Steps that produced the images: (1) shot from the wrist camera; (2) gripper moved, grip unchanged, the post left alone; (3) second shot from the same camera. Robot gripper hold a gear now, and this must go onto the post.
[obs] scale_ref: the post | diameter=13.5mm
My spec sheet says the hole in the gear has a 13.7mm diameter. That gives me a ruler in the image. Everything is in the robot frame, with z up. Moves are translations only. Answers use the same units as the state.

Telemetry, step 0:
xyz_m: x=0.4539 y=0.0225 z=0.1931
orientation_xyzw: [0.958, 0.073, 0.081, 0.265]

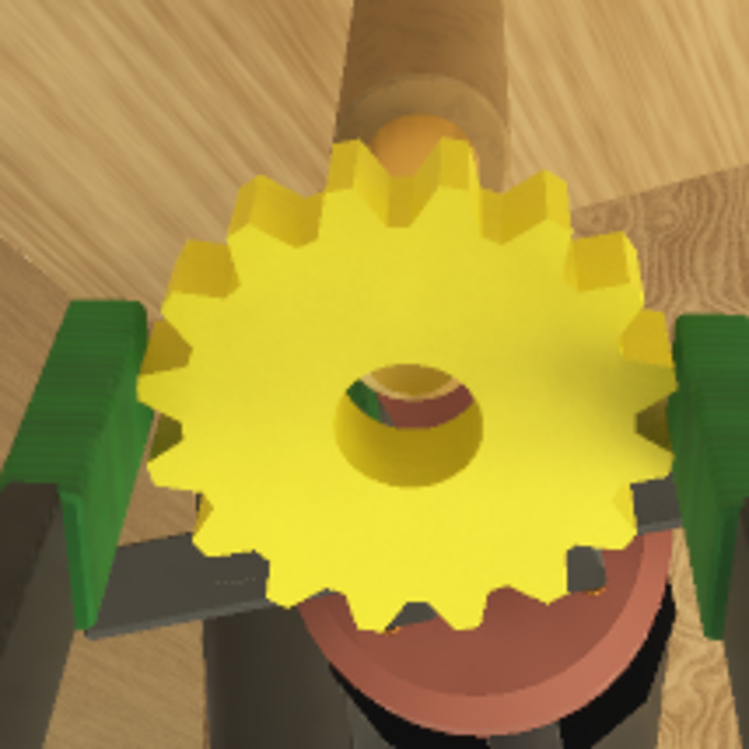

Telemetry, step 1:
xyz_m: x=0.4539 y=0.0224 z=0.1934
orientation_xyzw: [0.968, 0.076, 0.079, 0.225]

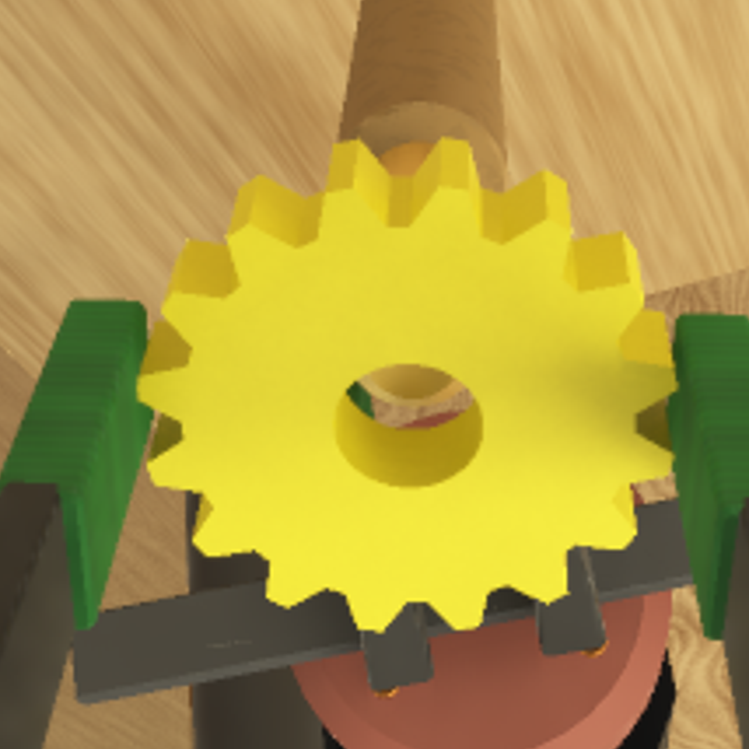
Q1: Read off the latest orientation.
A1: [0.968, 0.076, 0.079, 0.225]

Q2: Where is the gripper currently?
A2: x=0.4539 y=0.0224 z=0.1934
